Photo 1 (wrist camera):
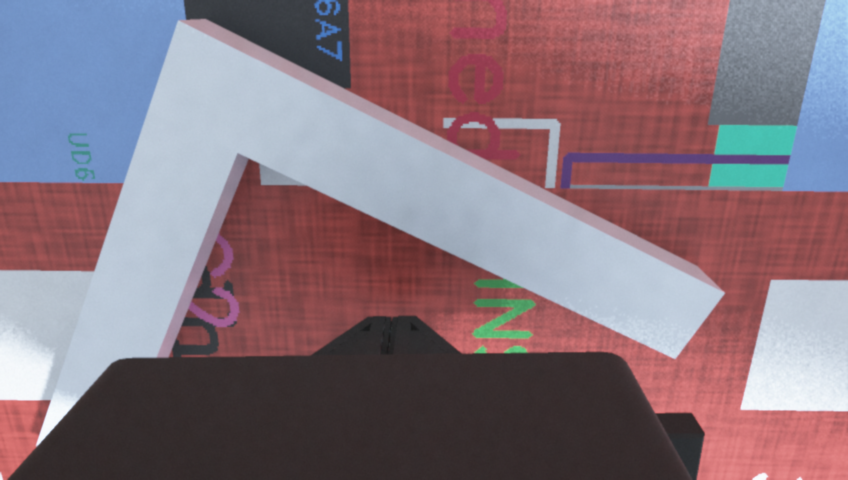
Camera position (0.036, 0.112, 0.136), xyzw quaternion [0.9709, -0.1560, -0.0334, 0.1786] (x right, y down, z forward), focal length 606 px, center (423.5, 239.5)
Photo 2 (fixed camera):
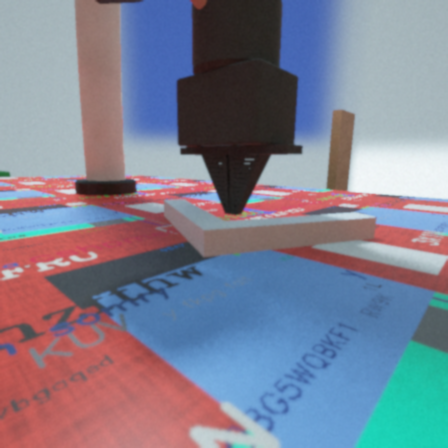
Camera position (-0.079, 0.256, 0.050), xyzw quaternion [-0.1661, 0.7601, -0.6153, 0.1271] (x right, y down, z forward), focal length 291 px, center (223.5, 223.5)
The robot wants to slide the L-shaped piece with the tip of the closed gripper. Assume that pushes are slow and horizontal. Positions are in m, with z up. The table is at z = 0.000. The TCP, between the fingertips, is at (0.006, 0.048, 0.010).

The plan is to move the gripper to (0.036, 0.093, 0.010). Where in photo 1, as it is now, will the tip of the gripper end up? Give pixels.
(457, 103)

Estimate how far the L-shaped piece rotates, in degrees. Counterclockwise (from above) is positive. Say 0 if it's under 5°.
21

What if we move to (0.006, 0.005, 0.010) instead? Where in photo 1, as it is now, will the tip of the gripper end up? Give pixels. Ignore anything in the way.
(447, 467)

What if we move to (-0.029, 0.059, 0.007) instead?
(239, 325)

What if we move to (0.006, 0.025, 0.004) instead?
(423, 391)

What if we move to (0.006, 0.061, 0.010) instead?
(373, 280)
